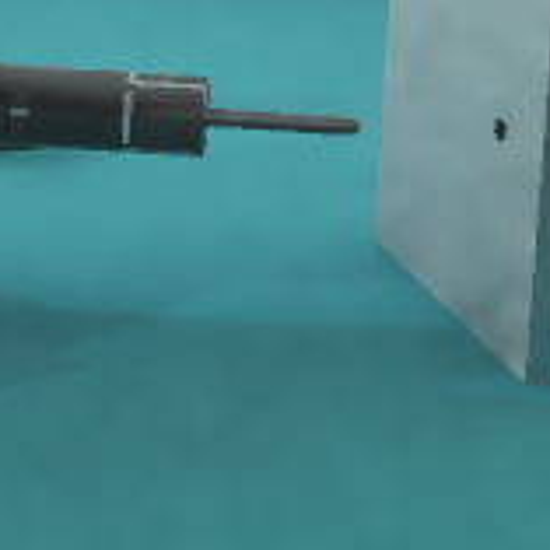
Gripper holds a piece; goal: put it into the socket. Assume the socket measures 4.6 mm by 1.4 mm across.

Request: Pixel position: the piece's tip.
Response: [360, 127]

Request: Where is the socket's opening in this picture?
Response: [500, 130]

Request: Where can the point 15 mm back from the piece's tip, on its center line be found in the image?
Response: [163, 114]

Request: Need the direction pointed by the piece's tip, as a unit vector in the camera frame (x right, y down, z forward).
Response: [1.00, 0.07, -0.04]

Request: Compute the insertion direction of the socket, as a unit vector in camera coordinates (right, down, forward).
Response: [0.99, 0.03, 0.11]

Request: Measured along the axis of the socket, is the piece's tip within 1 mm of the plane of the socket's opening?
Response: no

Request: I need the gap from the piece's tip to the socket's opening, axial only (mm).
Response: 9.2

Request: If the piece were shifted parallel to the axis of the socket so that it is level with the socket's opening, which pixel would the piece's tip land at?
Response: [479, 132]

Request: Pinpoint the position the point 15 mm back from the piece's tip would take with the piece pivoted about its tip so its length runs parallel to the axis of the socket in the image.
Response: [163, 117]

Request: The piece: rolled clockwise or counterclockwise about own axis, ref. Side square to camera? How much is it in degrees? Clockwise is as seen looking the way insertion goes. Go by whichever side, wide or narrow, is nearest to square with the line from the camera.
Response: Can't tell exactly from this view: somewhere between 21° clockwise and 9° counterclockwise. I'd look again from closer, or from another side.

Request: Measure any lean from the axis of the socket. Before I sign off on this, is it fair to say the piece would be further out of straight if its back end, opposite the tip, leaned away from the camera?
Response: Yes

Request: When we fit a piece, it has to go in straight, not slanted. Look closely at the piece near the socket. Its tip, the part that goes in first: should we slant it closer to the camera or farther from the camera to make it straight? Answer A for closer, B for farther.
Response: B

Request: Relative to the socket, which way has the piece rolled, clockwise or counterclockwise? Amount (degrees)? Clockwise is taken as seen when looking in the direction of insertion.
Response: Unclear from this view: probably between 10° clockwise and 20° counterclockwise. I'd look again from closer, or from another side.

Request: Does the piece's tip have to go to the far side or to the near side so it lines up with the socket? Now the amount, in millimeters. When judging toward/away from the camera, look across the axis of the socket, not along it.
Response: 8.4 mm to the near side
